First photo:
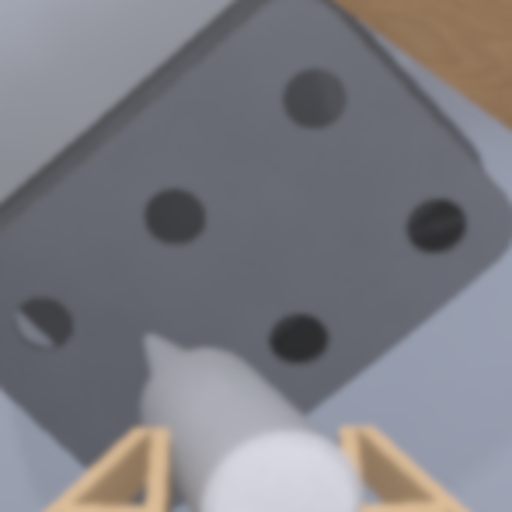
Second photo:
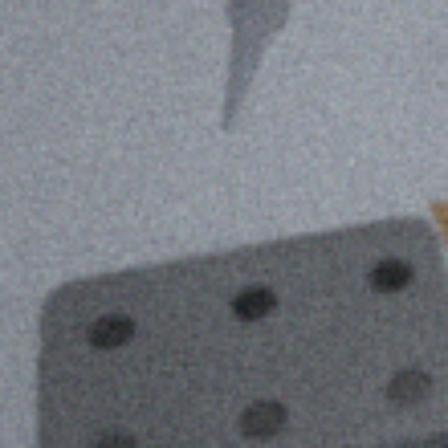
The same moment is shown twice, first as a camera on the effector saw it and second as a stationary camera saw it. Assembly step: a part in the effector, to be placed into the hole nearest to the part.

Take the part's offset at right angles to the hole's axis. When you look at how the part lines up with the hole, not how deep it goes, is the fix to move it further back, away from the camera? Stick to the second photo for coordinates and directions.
No

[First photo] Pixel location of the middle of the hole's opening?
[175, 217]

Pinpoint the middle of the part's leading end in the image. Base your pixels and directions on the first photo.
[151, 340]

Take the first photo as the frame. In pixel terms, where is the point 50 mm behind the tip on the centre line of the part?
[228, 439]

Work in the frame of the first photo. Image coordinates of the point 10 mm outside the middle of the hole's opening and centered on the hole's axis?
[171, 235]

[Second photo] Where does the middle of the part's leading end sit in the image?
[226, 129]

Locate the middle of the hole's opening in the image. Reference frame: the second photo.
[253, 303]

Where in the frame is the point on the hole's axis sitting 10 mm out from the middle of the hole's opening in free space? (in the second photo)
[247, 277]

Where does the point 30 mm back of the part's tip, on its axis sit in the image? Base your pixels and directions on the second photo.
[250, 37]

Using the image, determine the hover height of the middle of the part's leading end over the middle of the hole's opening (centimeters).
6.18 cm

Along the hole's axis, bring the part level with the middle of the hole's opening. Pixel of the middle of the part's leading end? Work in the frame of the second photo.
[260, 295]

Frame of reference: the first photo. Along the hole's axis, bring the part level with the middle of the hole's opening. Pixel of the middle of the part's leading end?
[175, 203]

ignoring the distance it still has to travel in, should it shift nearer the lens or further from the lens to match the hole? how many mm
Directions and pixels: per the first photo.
further from the lens, 2.9 mm

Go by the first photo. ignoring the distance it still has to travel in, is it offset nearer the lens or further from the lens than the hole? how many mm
nearer the lens, 2.9 mm
